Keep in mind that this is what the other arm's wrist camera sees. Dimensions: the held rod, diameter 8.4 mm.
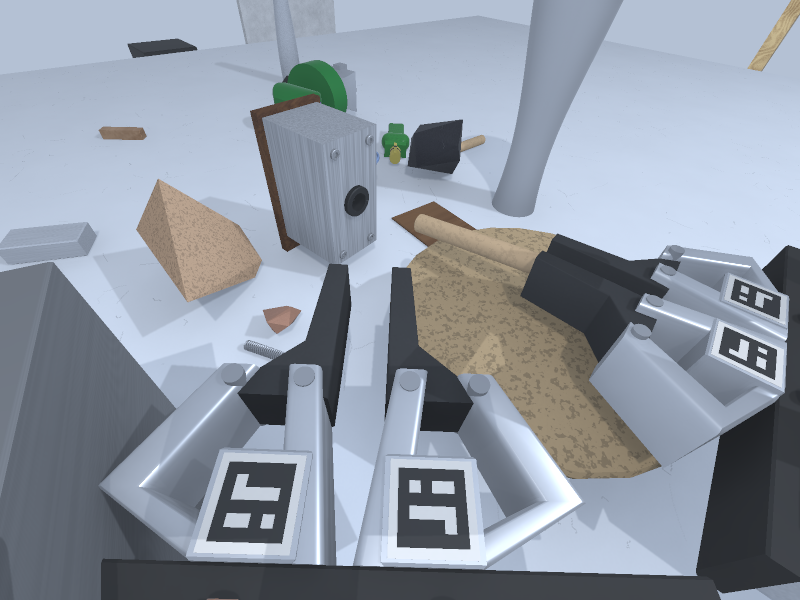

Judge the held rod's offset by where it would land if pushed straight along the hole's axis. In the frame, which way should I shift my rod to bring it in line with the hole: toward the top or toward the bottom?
bottom

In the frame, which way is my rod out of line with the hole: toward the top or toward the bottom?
top

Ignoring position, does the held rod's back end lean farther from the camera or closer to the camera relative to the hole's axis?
Closer

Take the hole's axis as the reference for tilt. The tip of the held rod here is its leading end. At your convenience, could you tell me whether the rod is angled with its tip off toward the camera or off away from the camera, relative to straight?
Away

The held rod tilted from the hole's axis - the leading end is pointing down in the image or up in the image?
Down

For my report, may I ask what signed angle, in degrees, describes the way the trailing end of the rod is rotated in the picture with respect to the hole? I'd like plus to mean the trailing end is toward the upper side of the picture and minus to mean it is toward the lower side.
+5°

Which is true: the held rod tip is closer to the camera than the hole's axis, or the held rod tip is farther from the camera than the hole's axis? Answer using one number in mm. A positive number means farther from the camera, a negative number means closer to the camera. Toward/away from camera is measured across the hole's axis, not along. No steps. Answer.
0
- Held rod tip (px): [419, 222]
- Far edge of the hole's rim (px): [364, 204]
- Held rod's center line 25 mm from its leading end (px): [466, 239]
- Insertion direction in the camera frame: [-0.77, -0.48, 0.41]
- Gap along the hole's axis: 35 mm
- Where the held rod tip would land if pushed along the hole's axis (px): [362, 194]
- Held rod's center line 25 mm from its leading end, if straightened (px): [465, 245]
